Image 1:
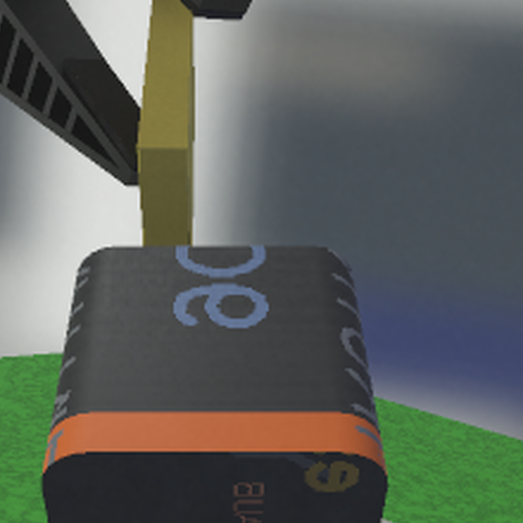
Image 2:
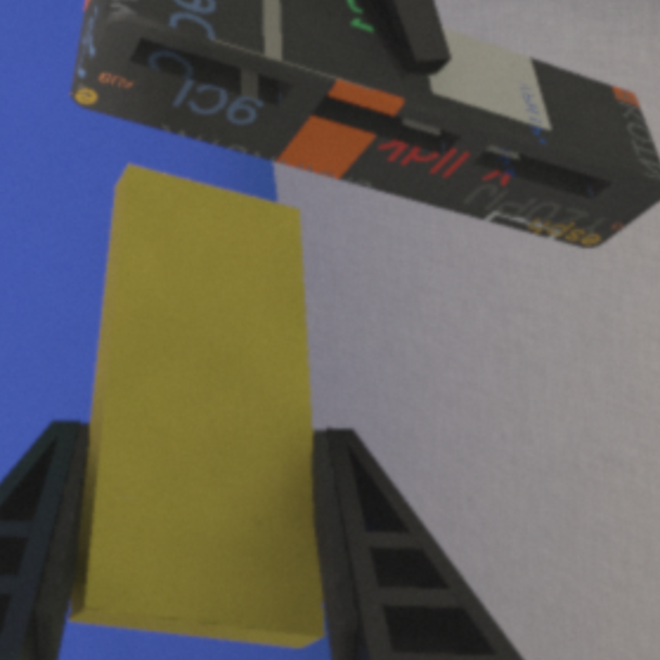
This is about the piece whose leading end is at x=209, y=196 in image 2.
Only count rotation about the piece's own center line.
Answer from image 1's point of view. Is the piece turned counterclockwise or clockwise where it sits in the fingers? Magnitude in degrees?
counterclockwise, 21 deg
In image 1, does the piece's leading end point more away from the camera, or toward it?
toward
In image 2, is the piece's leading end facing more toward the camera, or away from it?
away
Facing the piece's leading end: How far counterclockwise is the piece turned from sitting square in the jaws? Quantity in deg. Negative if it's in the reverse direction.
21
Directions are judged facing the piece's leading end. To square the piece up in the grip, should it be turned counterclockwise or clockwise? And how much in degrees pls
clockwise, 21 deg
